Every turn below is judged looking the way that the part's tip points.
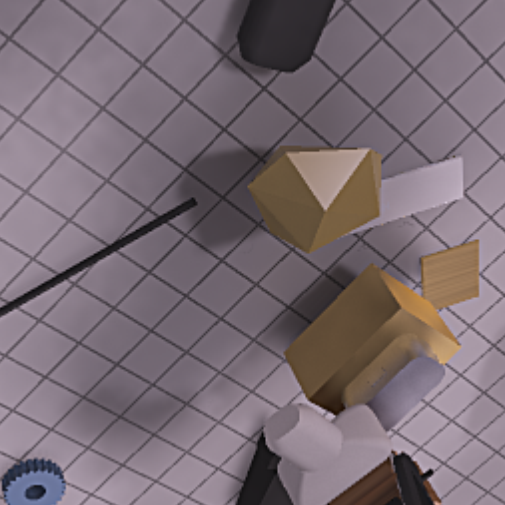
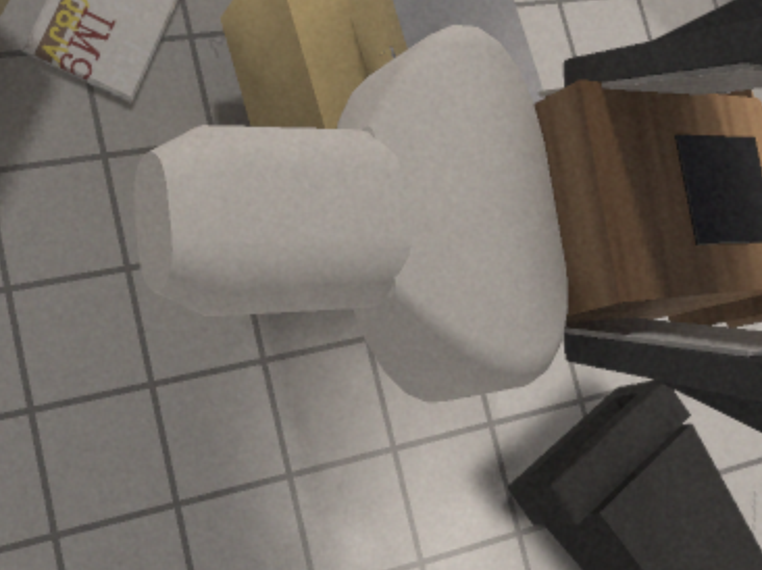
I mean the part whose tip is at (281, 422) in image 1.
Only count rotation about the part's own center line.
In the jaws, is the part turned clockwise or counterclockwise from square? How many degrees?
14 deg clockwise
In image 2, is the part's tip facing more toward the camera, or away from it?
Toward
